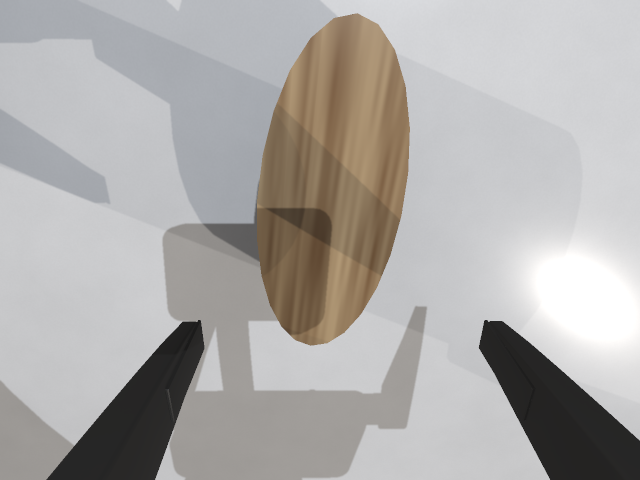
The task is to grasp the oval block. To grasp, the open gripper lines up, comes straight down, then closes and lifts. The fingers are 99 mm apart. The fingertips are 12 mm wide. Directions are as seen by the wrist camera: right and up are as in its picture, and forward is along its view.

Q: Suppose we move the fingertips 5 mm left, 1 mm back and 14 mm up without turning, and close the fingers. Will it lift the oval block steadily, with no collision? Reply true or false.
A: false
